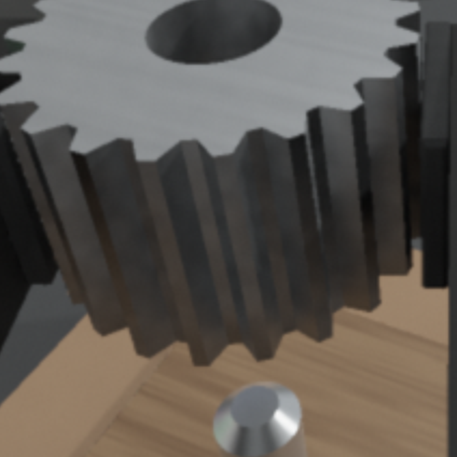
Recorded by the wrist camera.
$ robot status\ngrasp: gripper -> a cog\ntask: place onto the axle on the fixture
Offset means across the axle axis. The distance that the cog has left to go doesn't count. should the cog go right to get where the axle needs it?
no
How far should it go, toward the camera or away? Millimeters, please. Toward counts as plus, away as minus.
+3 mm
